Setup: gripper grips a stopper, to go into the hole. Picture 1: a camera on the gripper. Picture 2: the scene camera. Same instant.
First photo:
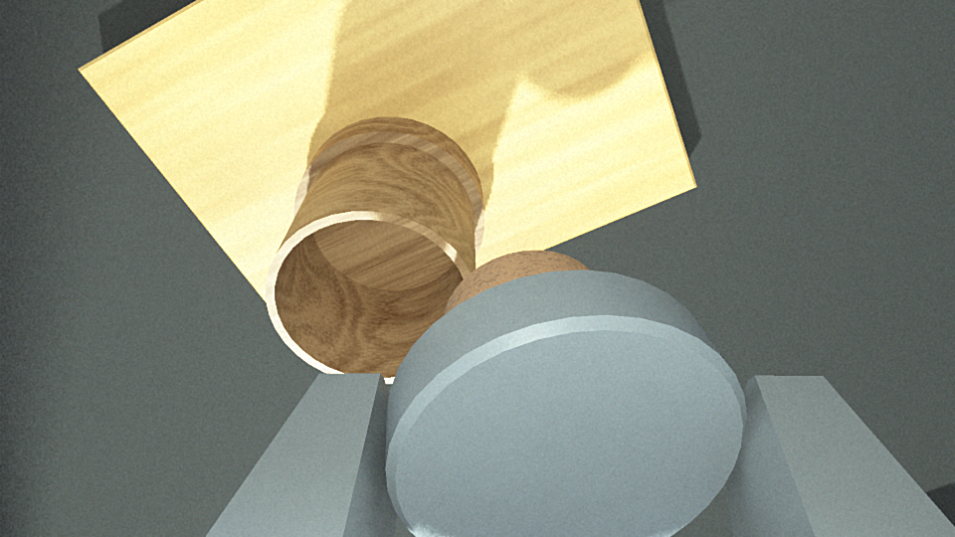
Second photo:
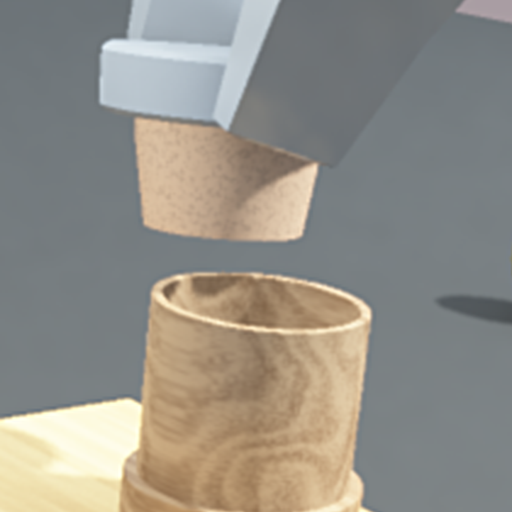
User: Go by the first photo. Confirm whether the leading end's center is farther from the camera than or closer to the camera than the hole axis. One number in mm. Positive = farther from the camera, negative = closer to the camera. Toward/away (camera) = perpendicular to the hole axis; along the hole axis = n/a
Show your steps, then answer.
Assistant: The first photo: leading end at (525, 323), hole at (372, 305)
The second photo: leading end at (223, 228), hole at (262, 301)
Let g be the gap along the axis, d the offset away from the first photo's camera, and s the offset to the right in the first photo
s ≈ 22.9 mm
In the first photo it looks -1.8 mm out along the axis: 0.59 g + 0.79 d - 0.17 s = -1.8
In the second photo it looks 10.6 mm out along the axis: 0.97 g + 0.07 d + 0.25 s = 10.6
Solving: g = 5.1 mm, d = -1.2 mm
Answer: -1.2
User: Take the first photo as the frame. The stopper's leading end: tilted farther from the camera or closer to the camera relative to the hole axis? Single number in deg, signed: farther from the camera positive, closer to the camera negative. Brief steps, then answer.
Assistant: Leading end at (525, 323)
20 mm back along its center line: (556, 423)
If it were straight, that would be at (540, 424)
The difference has a component of 1.5 px closer to the camera
At about 6.17 px/mm, that's 1.5 / 6.17 = 0.2 mm
Its rear end leans asin(0.2 / 20) = 1° that way, so its leading end points farther from the camera
Answer: 1
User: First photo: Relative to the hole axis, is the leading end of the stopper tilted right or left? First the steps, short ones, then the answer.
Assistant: Leading end at (525, 323)
20 mm back along its center line: (556, 423)
If it were straight, that would be at (540, 424)
The difference has a component of 15.9 px right
At about 8.42 px/mm, that's 15.9 / 8.42 = 1.9 mm
Its rear end leans asin(1.9 / 20) = 5° that way, so its leading end points left
Answer: Left
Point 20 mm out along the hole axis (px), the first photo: (352, 397)
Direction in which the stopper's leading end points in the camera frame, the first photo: [-0.12, -0.51, 0.85]
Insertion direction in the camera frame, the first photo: [-0.02, -0.52, 0.85]
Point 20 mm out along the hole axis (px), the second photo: (277, 166)
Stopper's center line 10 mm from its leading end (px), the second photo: (227, 164)
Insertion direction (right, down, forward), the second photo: [-0.13, 0.95, 0.29]
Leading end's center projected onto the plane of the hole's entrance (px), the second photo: (219, 261)
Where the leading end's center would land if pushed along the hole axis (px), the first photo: (522, 302)
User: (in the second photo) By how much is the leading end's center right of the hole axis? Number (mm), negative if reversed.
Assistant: -7.0
